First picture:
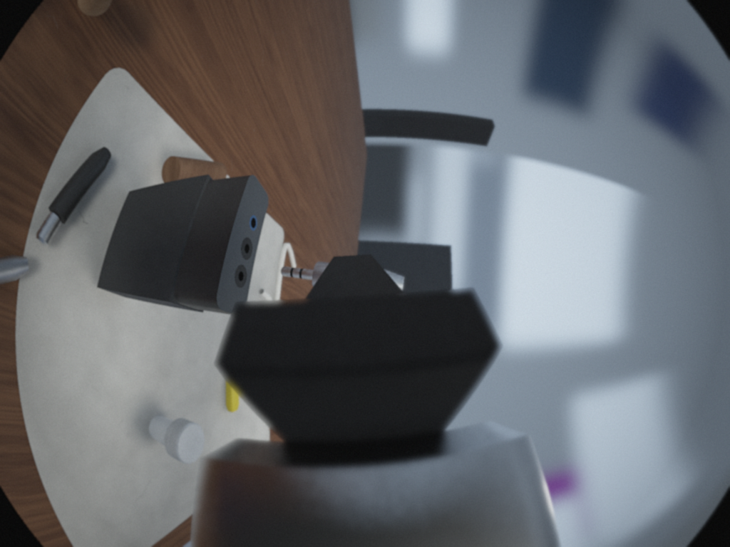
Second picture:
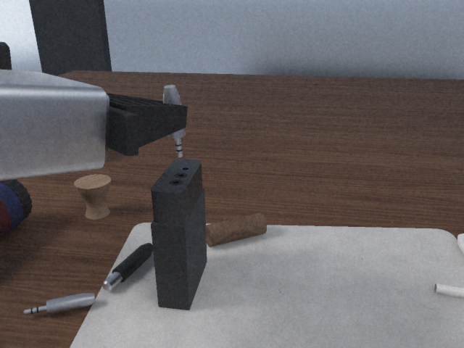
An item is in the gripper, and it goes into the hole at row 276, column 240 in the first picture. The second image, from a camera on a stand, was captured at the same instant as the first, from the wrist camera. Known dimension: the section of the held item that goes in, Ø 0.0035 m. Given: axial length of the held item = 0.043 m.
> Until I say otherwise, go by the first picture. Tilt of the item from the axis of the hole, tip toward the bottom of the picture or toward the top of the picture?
Up

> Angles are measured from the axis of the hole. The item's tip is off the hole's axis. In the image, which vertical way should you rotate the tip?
Down

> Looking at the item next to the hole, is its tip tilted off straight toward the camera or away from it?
Its tip is tilted off away from the camera.

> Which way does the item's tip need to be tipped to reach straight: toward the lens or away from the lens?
Toward the lens, by 4.8°.

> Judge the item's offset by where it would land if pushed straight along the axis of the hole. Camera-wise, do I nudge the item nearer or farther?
nearer

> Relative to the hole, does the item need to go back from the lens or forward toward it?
Forward toward the lens, 3.4 mm.

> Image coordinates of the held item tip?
[282, 270]

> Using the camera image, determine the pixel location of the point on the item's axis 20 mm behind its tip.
[334, 277]

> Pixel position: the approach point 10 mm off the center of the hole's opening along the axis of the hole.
[264, 277]

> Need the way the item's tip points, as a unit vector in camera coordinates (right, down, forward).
[-0.98, -0.12, 0.18]

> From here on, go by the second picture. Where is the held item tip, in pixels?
[180, 156]

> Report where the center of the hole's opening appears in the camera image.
[176, 182]

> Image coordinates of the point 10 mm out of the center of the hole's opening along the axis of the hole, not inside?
[175, 167]

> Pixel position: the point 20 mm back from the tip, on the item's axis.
[175, 125]

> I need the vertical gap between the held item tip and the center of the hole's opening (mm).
15.5 mm

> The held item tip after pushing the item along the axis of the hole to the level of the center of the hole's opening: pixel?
[181, 180]

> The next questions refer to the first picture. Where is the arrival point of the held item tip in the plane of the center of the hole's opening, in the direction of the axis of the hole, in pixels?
[246, 268]
